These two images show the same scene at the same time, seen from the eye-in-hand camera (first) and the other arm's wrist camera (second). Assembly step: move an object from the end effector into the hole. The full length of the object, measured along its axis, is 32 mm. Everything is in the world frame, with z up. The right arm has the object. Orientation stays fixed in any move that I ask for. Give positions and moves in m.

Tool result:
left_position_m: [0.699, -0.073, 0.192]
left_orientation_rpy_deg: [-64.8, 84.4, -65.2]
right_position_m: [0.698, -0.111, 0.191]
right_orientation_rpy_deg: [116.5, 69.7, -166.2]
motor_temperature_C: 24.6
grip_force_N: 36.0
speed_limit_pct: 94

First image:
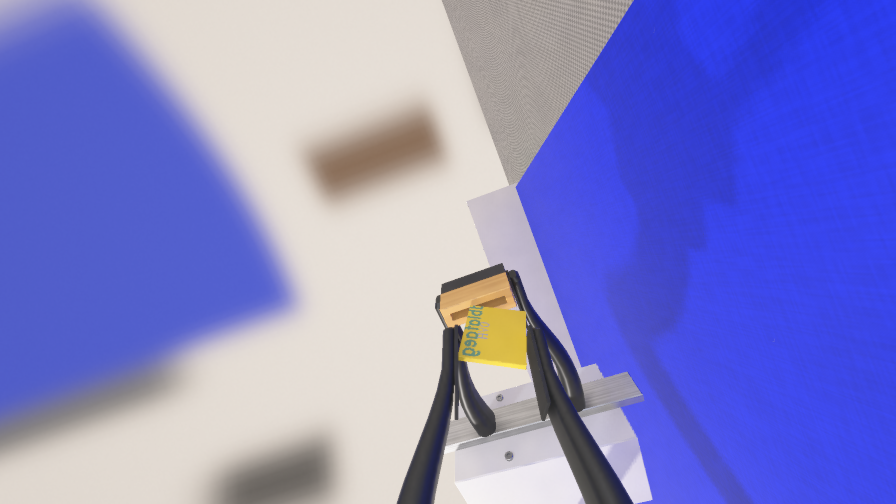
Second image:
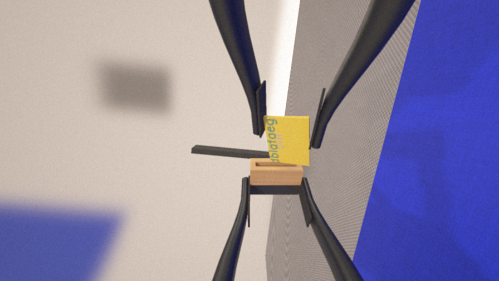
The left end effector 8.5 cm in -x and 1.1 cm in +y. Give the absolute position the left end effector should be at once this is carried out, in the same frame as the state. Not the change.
[0.614, -0.062, 0.192]
